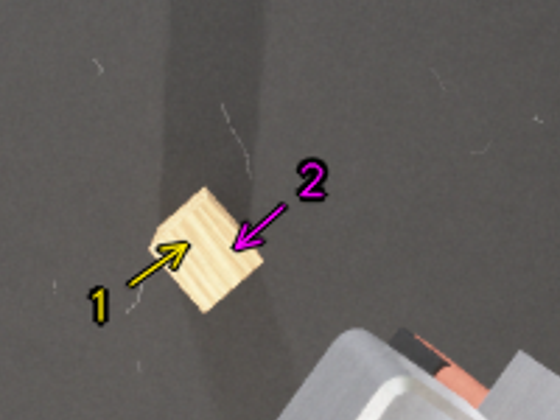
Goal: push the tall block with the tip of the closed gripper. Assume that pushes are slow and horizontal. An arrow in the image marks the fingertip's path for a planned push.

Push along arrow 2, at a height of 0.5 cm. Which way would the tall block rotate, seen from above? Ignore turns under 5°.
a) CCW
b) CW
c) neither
b
